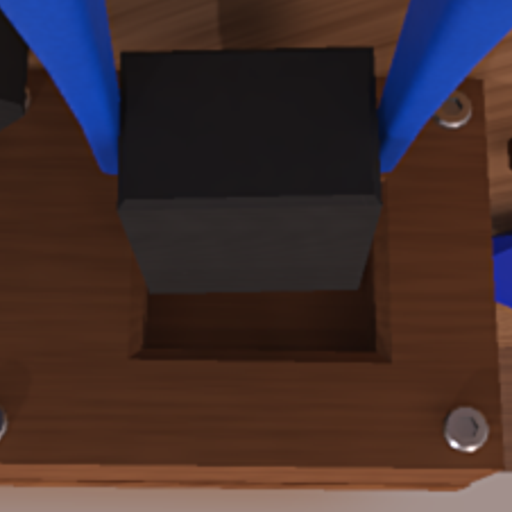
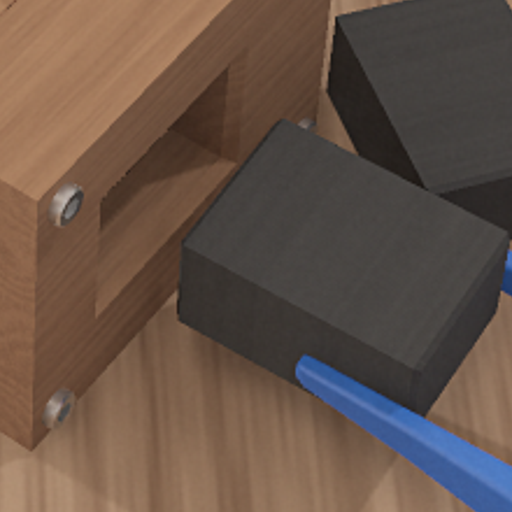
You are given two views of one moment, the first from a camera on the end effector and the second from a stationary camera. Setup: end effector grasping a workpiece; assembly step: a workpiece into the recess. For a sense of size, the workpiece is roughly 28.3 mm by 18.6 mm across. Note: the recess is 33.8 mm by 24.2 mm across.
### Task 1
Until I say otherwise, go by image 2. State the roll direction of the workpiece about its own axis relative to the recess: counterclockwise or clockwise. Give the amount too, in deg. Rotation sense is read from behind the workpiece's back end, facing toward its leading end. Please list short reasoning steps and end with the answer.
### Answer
Across its leading end, its midline runs from [178, 276] to [271, 158]
Matched to the recess, that would run from [178, 274] to [271, 159]
So it's rolled about 2° counterclockwise
Answer: 2 degrees counterclockwise

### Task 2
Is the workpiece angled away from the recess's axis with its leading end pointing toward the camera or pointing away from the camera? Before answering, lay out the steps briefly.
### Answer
If it were straight, the workpiece would be seen about 72° from end-on
It's seen about 73° from end-on
Its back end leans 73 - 72 = 1° away from the camera, so its leading end points toward the camera
Answer: toward

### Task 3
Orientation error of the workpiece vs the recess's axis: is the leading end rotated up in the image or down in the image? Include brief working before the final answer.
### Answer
Leading end at [226, 216]
30 mm back along its center line: [403, 310]
If it were straight, that would be at [398, 317]
The difference has a component of 8.3 px up in the image
At about 6.96 px/mm, that's 8.3 / 6.96 = 1.2 mm
Its back end leans asin(1.2 / 30) = 2° that way, so its leading end points down in the image
Answer: down

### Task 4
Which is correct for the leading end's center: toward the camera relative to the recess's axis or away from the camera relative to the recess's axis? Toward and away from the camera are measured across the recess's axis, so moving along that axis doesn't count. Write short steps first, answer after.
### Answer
Image 2: leading end at [226, 216], recess at [172, 180]
Image 1: leading end at [252, 228], recess at [260, 265]
Let g be the gap along the axis, d the offset away from image 2's camera, and s the offset downward in image 2
s ≈ 0.5 mm
In image 2 it looks 9.5 mm out along the axis: 0.94 g + 0.33 d = 9.5
In image 1 it looks -2.0 mm across the axis (right is positive): -0.69 d + 0.72 s = -2.0
Solving: g = 8.9 mm, d = 3.4 mm
Answer: away

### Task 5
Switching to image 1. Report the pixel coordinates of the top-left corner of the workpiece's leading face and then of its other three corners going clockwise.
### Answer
[158, 173], [345, 169], [350, 284], [157, 288]

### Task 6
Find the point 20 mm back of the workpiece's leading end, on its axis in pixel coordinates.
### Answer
[250, 181]

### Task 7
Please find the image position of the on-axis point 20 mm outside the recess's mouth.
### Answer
[267, 226]

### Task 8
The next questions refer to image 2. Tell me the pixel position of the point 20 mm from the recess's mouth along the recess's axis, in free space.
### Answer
[284, 246]

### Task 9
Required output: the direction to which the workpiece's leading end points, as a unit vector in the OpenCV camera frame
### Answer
[-0.82, -0.39, 0.41]

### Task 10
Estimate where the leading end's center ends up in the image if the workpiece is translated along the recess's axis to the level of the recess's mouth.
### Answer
[177, 187]

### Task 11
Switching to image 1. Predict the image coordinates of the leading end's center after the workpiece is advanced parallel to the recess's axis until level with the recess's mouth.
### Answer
[250, 245]
